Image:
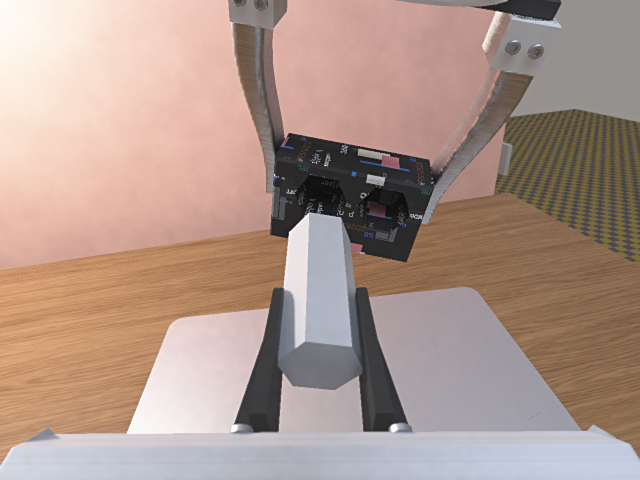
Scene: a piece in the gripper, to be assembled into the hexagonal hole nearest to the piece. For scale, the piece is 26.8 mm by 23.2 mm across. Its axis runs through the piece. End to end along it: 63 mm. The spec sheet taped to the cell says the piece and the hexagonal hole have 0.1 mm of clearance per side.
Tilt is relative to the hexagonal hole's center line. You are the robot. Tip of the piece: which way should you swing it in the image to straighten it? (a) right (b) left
a
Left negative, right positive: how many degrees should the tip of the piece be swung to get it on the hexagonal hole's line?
9°
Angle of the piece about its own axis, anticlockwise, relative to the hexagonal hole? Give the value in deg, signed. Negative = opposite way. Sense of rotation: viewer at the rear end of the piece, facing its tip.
-3
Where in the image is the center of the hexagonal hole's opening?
(320, 199)
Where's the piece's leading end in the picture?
(319, 236)
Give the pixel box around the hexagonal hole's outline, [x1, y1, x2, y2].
[294, 176, 346, 220]
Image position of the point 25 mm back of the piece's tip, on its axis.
(320, 277)
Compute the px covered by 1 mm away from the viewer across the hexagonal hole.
1.7
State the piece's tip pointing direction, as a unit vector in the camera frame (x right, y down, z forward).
[0.00, -0.62, 0.79]
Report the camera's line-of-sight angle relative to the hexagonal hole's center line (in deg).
32 degrees
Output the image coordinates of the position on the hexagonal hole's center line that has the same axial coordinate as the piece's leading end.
(309, 234)
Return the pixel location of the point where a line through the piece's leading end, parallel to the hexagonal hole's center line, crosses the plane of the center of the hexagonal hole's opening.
(329, 201)
